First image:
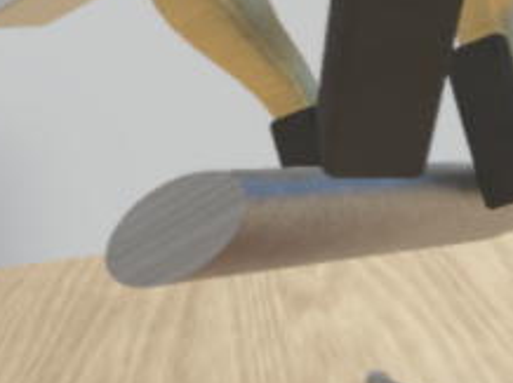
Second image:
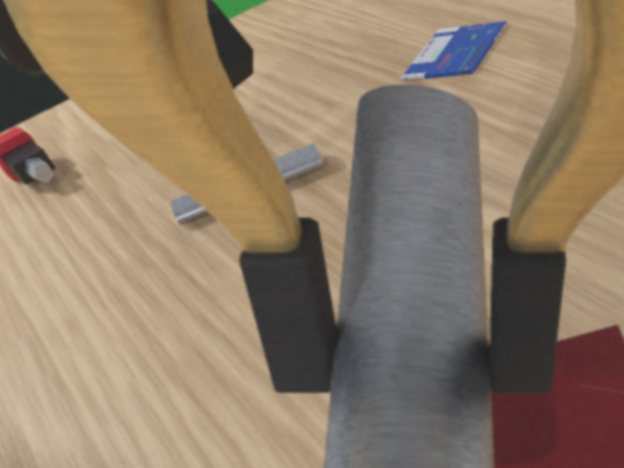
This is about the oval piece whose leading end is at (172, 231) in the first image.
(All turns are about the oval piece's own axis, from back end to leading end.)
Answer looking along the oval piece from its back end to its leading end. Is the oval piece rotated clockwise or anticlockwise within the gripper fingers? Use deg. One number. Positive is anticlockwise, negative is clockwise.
-9.0
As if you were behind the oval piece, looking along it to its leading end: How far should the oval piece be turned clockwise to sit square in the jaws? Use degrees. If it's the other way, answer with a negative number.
-9.0
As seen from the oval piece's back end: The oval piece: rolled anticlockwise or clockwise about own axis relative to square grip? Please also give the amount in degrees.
clockwise, 9.0°
